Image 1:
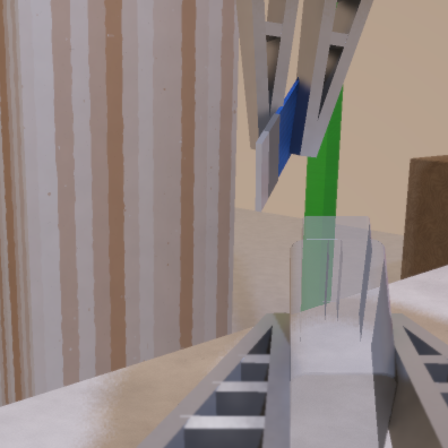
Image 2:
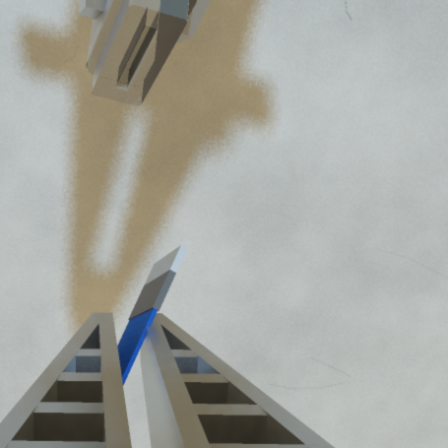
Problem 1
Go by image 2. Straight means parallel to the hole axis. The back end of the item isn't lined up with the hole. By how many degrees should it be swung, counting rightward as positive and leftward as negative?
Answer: +19°

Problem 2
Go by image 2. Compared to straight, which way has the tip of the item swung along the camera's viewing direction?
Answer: Toward the camera

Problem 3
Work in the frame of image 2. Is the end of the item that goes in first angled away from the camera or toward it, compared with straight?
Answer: toward

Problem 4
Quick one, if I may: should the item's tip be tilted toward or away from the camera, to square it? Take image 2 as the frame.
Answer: Away

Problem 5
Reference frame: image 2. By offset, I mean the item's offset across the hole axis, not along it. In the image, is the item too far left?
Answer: No

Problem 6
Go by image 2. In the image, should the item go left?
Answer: Yes

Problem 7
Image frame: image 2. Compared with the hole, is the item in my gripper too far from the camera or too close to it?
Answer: It's too far from the camera.

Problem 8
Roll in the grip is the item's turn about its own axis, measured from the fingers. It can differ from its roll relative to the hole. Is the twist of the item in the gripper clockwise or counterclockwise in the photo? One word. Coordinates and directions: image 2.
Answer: clockwise

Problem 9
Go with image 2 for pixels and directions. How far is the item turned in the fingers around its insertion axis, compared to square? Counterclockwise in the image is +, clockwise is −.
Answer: -13°

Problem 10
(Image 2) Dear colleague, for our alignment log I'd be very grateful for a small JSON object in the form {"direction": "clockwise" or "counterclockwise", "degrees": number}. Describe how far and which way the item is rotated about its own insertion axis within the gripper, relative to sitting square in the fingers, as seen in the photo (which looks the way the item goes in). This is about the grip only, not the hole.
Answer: {"direction": "clockwise", "degrees": 13}
